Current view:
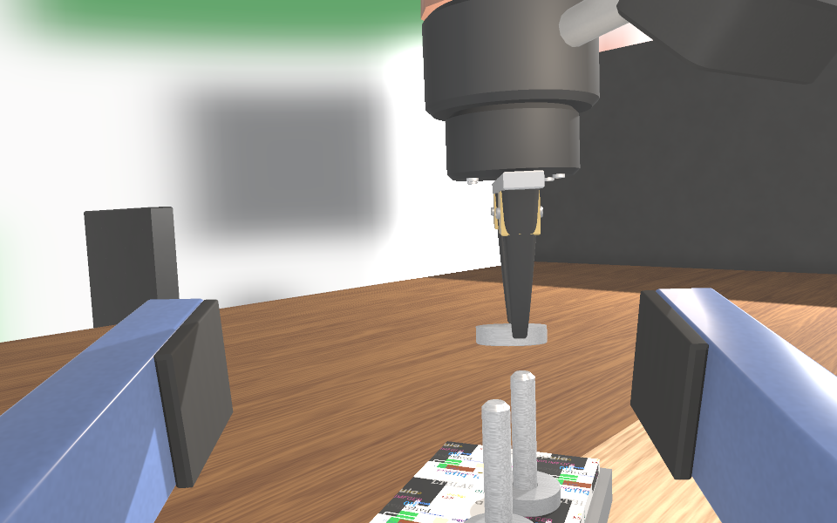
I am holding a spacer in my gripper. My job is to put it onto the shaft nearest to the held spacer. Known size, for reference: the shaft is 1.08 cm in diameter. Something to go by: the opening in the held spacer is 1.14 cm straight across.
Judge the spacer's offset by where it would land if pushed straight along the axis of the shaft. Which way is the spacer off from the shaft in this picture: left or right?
left
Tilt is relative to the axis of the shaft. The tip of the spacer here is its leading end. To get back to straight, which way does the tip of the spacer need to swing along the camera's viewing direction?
Away from the camera
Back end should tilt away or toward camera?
toward
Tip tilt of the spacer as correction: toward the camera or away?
As correction, the tip should be tilted 7° away from the camera.
